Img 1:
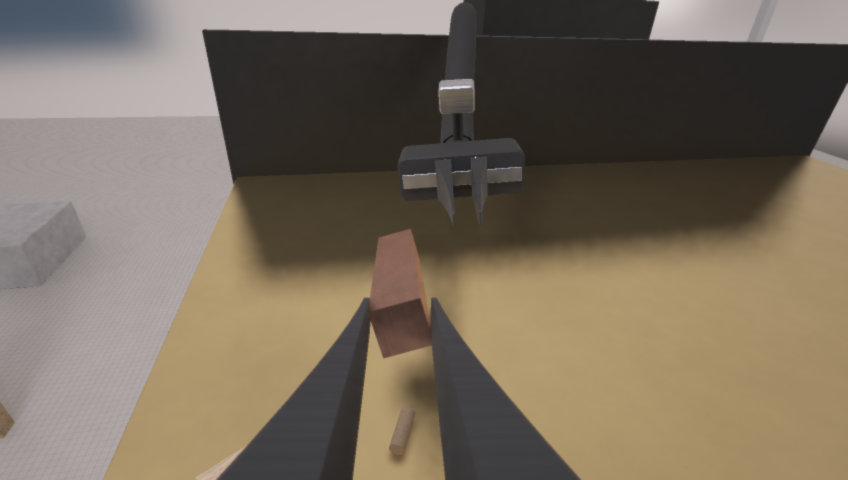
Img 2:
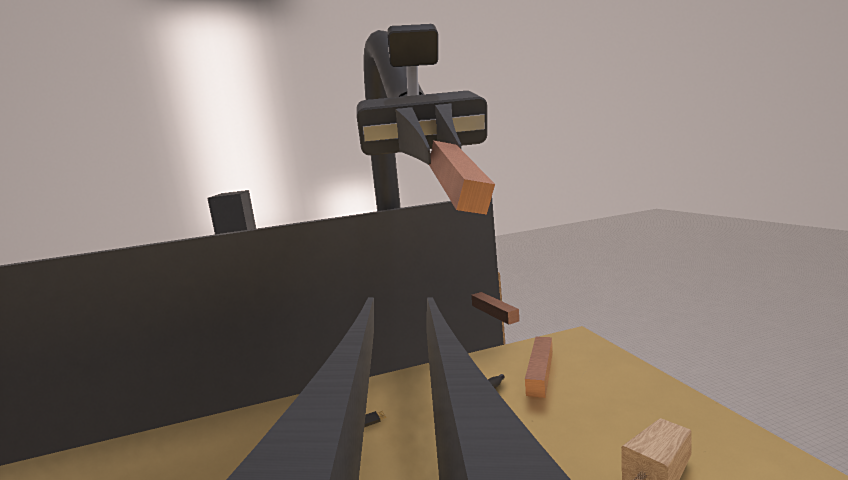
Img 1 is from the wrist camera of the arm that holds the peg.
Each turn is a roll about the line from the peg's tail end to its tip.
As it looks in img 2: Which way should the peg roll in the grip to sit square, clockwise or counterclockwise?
Counterclockwise
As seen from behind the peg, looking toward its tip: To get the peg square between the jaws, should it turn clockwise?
Yes
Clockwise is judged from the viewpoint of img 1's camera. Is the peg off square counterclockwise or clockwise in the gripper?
Counterclockwise
